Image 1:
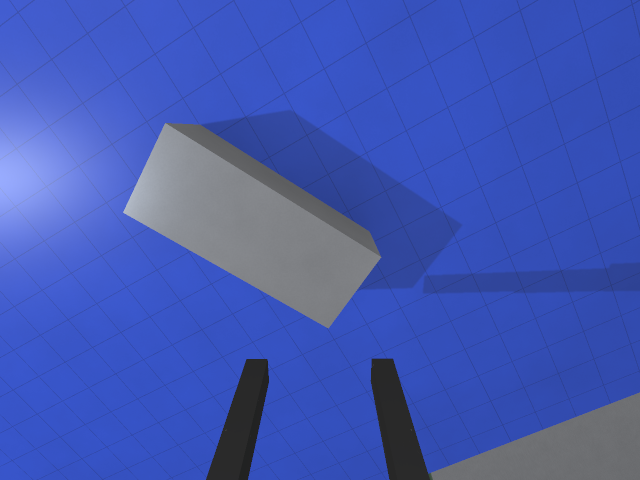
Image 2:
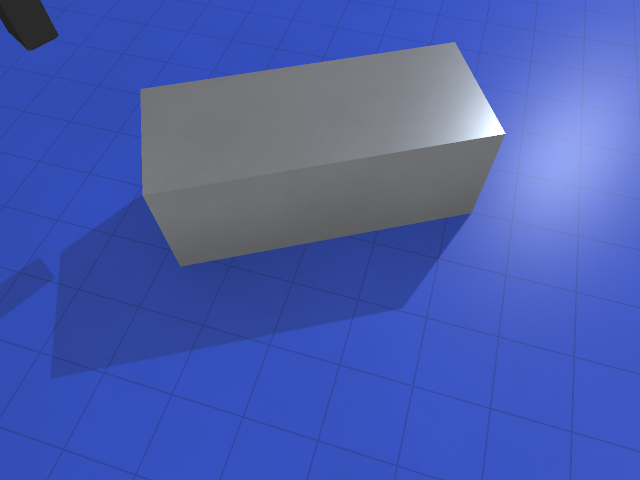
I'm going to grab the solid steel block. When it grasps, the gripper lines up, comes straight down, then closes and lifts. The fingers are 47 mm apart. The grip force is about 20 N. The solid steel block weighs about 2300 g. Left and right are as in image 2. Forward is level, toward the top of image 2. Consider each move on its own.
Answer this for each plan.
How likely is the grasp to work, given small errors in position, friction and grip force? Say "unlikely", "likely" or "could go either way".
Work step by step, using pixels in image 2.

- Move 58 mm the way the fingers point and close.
Open fingertips: (120, 159) and (213, 99)
Their height above the table: 25 mm
Way in: clear.
The fingers overlap it by 23 mm from their tips.
They meet a corner or a slope.
That's too steep for friction to hold.
Answer: unlikely

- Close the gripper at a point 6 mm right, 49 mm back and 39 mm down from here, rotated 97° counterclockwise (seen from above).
Open fingertips: (100, 163) and (196, 232)
Their height above the table: 43 mm
Way in: clear.
The fingers overlap it by 4 mm from their tips.
They meet a corner or a slope.
That's too steep for friction to hold.
Answer: unlikely
